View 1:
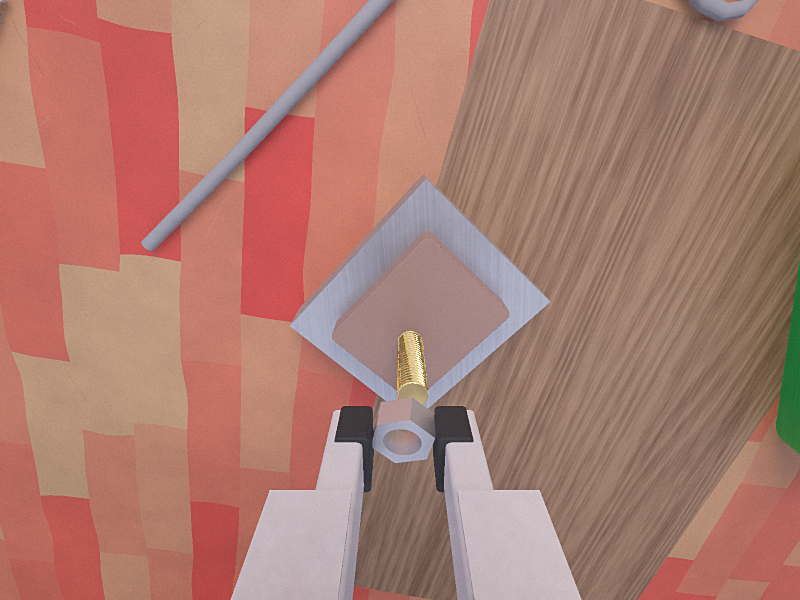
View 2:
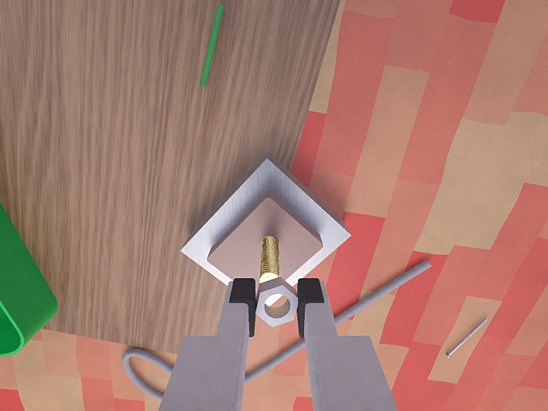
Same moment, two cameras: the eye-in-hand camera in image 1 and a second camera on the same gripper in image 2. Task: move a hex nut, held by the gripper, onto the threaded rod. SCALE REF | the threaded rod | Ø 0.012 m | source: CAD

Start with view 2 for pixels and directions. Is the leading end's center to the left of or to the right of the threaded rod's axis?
right
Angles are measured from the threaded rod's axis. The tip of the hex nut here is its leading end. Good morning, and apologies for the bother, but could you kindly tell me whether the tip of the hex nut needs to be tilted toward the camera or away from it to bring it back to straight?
Toward
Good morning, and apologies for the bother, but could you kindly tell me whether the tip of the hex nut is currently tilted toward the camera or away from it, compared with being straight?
Away
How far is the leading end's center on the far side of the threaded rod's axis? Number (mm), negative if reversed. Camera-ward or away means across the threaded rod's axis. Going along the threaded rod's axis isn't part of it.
-0.5
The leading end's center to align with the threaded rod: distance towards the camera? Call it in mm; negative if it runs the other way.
-0.5
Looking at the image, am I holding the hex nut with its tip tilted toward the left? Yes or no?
Yes
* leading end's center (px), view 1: [405, 418]
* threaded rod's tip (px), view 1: [412, 395]
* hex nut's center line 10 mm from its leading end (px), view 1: [402, 442]
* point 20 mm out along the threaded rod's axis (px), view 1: [414, 430]
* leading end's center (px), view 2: [275, 296]
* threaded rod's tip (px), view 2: [269, 281]
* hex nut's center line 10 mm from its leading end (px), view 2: [277, 306]
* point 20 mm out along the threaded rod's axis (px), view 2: [269, 305]
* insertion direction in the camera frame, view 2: [0.00, -0.37, 0.93]
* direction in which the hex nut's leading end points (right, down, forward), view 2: [-0.10, -0.19, 0.98]
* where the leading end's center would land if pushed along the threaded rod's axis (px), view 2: [275, 280]
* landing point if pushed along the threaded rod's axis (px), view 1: [404, 396]
